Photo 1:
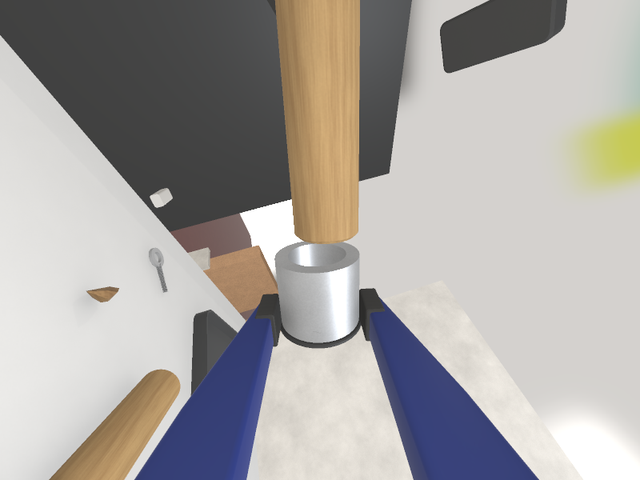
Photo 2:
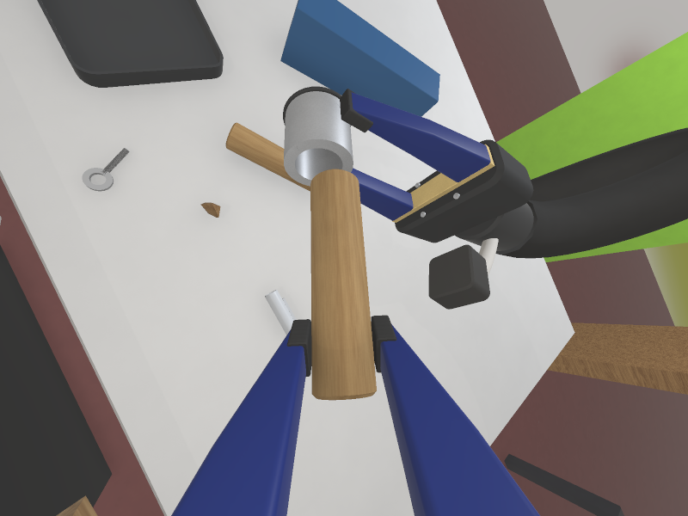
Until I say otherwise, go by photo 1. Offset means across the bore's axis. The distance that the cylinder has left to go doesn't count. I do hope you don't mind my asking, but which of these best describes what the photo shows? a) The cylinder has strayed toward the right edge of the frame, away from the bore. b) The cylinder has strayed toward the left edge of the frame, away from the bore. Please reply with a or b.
a

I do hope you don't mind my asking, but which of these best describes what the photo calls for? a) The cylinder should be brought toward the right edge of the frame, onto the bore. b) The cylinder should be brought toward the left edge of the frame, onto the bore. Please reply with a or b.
b

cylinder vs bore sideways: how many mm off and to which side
4.8 mm, right

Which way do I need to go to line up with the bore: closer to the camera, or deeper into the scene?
Deeper into the scene.

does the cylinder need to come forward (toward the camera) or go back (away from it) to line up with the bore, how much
back, 7.6 mm

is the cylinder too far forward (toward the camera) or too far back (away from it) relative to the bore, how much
too far forward, 7.6 mm
